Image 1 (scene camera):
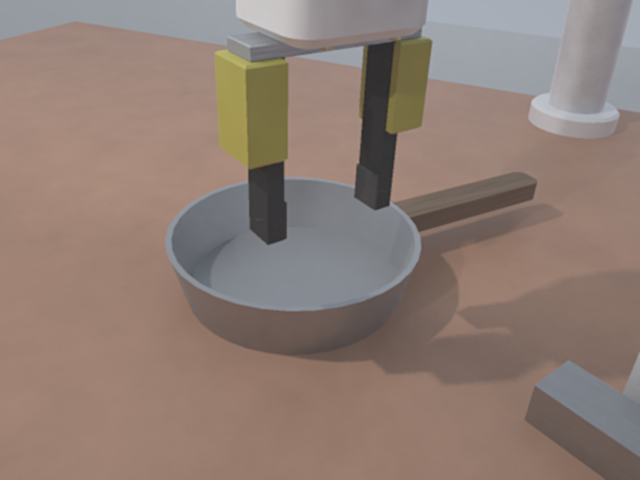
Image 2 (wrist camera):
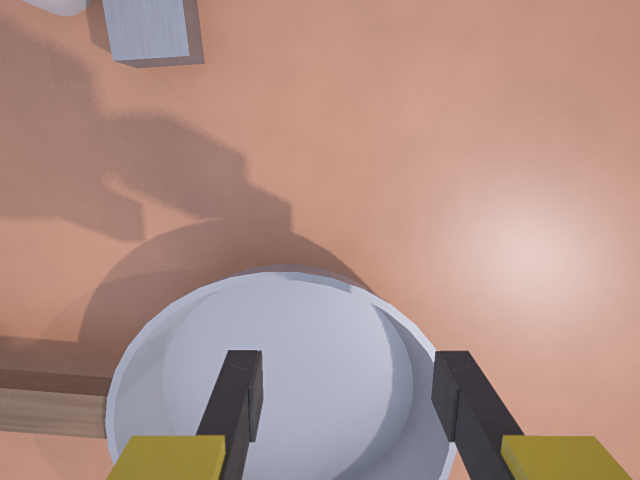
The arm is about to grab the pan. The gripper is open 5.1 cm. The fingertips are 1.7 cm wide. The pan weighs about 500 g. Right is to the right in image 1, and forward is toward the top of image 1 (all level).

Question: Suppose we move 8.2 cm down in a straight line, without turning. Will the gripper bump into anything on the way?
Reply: Yes
